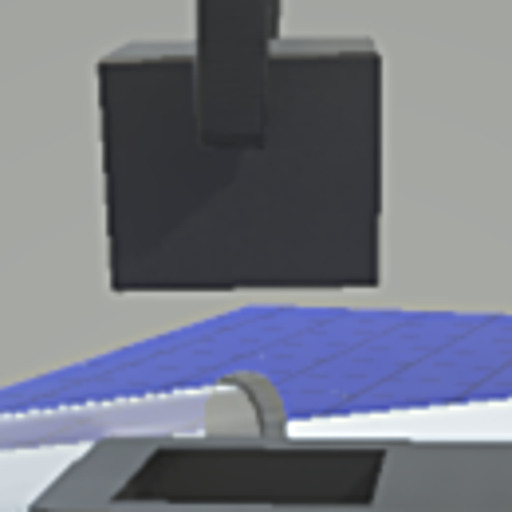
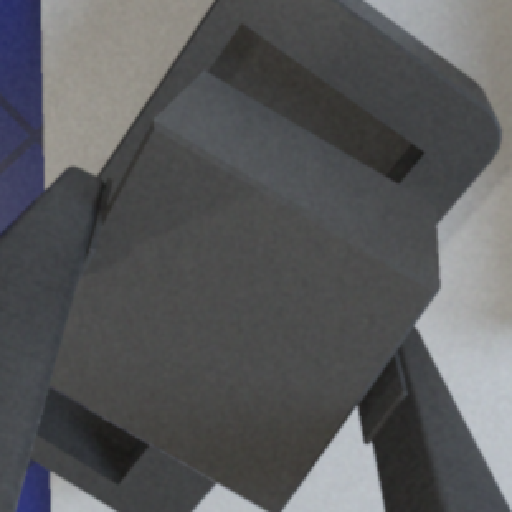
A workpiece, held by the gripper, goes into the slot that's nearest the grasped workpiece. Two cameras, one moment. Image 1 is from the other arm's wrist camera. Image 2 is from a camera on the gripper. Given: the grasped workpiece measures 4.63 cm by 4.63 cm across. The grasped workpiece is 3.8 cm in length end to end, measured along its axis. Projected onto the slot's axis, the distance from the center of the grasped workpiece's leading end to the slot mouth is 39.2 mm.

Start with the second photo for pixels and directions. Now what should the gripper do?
Swing the workpiece's rear end 4 degrees right, pivoting on its leading end. Roll it 6 degrees clockwise, as seen from its rear end. Then guide it straight in.
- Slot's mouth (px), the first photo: (256, 474)
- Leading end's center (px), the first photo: (250, 266)
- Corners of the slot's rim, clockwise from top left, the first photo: (158, 446), (387, 449), (371, 506), (108, 502)
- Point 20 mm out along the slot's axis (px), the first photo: (254, 370)
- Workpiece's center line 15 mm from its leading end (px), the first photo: (248, 182)
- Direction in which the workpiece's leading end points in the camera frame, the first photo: [0.02, 0.92, 0.39]
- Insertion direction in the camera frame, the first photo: [0.01, 0.95, 0.32]
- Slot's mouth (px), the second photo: (269, 175)
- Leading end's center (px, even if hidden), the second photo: (256, 243)
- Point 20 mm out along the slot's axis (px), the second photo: (262, 208)
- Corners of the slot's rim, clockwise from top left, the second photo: (241, 22), (425, 152), (295, 312), (121, 196)
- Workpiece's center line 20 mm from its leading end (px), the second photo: (238, 285)
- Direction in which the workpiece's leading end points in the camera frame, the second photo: [0.17, -0.33, 0.93]
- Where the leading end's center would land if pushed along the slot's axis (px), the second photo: (271, 173)
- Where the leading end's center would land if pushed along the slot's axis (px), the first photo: (253, 474)

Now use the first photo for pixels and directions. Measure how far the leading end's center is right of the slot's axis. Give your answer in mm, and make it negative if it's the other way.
-0.5
